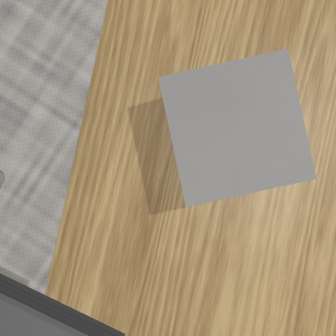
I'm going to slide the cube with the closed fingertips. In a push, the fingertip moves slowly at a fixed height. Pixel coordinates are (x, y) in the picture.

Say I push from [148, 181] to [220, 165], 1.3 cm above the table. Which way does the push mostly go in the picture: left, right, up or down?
right

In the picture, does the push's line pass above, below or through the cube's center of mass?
Below it

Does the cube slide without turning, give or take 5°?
No
